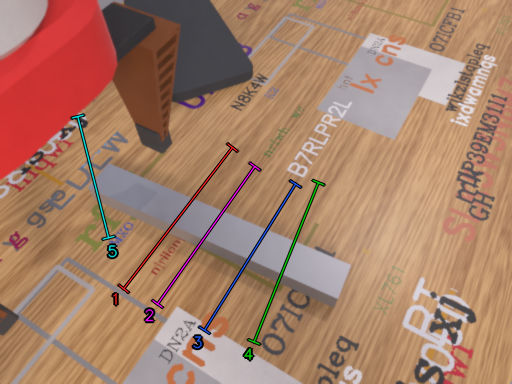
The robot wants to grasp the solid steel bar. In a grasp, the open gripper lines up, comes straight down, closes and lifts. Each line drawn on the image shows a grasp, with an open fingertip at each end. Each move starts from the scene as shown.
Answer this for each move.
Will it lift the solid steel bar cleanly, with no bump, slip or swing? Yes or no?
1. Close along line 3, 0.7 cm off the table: Yes
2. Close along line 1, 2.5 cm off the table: No
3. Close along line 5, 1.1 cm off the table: No
